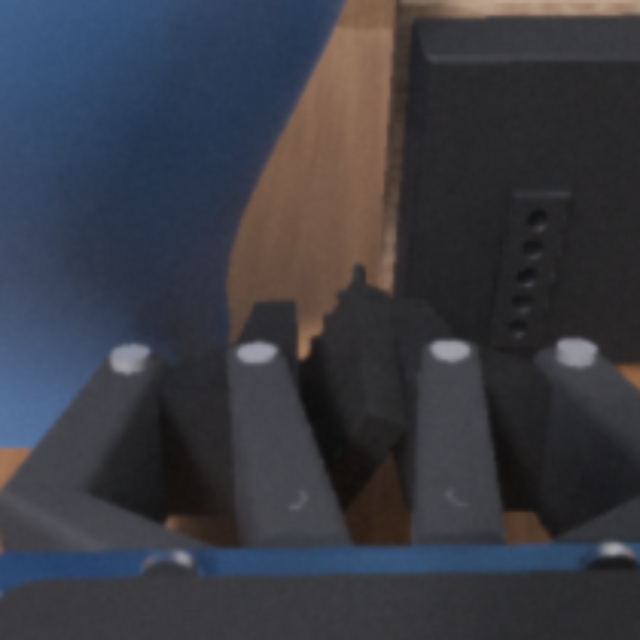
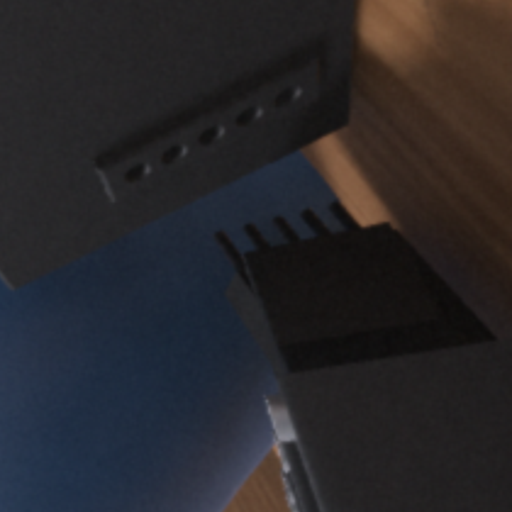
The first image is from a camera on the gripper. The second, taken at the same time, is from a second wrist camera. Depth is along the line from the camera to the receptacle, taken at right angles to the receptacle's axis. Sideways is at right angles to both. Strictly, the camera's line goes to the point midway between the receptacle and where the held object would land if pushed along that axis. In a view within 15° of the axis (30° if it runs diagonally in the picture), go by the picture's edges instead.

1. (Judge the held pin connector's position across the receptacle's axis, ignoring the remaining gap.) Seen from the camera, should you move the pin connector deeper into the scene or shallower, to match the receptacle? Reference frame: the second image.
Shallower
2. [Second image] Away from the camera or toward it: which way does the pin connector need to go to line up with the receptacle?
toward
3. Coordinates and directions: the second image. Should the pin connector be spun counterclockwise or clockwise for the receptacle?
Counterclockwise
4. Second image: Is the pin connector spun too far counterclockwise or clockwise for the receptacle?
Clockwise
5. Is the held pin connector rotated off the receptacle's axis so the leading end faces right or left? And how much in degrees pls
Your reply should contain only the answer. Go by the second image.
0°
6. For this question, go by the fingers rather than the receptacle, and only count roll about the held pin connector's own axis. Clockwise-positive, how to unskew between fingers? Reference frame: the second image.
-25°
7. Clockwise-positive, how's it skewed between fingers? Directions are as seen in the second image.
+25°
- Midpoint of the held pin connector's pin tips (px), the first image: [329, 317]
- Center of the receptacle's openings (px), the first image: [526, 277]
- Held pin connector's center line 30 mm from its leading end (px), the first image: [338, 454]
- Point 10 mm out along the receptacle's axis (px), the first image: [541, 316]
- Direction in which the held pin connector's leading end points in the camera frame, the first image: [-0.01, -0.65, 0.76]
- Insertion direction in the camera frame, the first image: [-0.01, -0.65, 0.76]
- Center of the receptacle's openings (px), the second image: [210, 135]
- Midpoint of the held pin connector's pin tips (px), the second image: [276, 219]
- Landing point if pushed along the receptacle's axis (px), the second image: [276, 218]
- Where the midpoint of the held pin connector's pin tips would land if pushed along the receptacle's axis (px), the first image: [329, 316]
